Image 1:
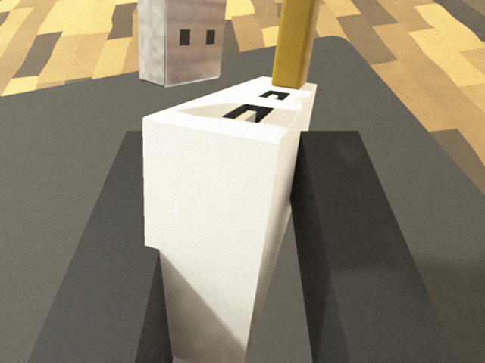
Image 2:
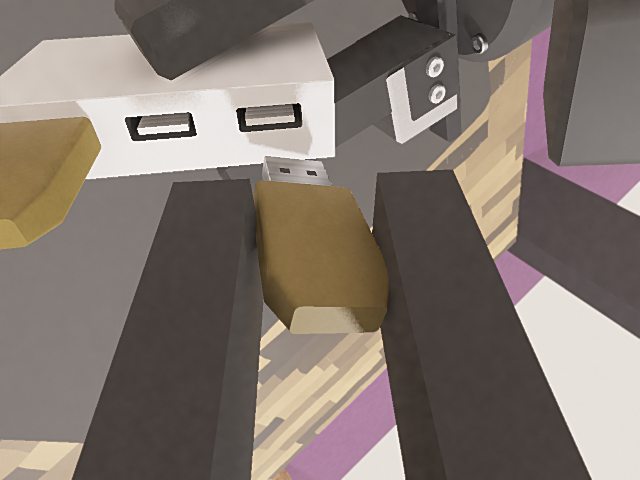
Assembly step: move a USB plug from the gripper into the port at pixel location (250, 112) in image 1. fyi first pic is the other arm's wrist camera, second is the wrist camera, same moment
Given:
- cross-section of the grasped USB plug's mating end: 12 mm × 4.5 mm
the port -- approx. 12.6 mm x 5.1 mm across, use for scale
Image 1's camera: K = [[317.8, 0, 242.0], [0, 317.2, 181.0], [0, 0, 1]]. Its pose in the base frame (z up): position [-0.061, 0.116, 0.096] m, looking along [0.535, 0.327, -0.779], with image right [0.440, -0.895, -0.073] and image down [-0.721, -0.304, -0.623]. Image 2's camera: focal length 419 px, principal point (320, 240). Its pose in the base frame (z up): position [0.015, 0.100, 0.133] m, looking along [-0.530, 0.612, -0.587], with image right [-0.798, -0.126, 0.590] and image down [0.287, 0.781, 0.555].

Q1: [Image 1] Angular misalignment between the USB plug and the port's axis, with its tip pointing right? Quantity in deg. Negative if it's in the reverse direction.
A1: -1
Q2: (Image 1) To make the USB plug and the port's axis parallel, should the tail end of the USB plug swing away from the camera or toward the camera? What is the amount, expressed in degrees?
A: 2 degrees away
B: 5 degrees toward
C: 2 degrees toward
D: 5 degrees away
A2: D
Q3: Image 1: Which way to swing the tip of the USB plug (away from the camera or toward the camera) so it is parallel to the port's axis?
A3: Toward
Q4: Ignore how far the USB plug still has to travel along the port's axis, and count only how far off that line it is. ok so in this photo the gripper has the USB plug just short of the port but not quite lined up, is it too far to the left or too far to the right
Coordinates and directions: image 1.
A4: too far to the left
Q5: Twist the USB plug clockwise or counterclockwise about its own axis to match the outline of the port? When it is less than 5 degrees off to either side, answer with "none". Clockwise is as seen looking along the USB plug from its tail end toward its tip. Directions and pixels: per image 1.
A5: Counterclockwise
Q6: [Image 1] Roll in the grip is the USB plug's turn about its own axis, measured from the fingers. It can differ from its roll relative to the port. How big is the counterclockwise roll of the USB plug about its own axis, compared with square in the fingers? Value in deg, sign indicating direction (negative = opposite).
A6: -14
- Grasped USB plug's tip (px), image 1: (183, 78)
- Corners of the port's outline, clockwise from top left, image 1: (220, 117), (245, 103), (275, 108), (258, 123)
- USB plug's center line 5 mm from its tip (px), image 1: (184, 40)
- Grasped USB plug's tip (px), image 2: (291, 167)
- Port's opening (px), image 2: (269, 118)
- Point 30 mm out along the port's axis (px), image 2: (277, 211)
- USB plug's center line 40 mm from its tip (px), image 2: (337, 313)
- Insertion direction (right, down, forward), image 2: [-0.12, -0.66, 0.74]
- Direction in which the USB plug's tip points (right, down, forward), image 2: [-0.20, -0.61, 0.76]
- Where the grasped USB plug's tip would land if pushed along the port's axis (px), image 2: (290, 158)
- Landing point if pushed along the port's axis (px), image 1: (182, 105)
